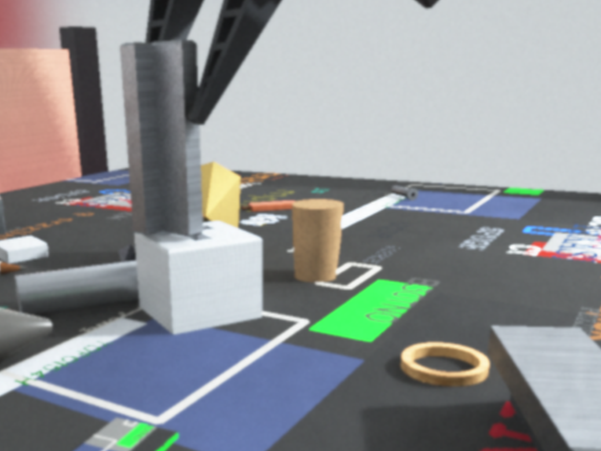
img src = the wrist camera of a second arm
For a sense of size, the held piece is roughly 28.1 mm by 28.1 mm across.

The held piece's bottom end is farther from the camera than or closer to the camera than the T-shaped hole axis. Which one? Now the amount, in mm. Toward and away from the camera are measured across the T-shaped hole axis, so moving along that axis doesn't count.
Hard to tell from this view: somewhere between 14.0 mm closer and 1.0 mm closer. I'd look again from closer, or from another side.
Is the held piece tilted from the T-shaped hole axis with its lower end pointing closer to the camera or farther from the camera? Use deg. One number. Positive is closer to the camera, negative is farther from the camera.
0
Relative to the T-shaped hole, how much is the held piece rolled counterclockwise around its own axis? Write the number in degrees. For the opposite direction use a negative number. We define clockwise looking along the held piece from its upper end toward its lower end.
20
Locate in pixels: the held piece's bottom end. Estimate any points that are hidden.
(175, 232)
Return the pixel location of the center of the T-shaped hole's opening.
(191, 233)
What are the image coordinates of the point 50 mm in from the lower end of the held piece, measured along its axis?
(170, 119)
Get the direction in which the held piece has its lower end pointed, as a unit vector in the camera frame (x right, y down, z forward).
[0.03, 0.92, 0.39]
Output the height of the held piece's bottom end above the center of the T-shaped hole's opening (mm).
1.9 mm
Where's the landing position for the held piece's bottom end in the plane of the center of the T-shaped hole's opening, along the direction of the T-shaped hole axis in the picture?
(175, 236)
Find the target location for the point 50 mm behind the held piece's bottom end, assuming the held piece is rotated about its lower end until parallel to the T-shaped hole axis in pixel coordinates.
(169, 119)
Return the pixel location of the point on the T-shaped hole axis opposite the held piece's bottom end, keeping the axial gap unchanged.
(191, 229)
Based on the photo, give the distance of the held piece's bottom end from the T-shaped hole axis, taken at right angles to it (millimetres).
8.3 mm
